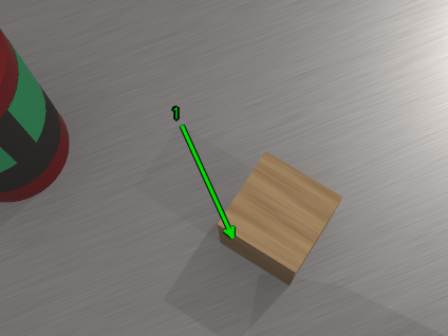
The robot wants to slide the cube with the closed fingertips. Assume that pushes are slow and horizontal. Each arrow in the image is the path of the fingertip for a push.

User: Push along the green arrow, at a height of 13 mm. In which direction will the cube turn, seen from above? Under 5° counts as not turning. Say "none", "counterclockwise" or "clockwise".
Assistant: counterclockwise
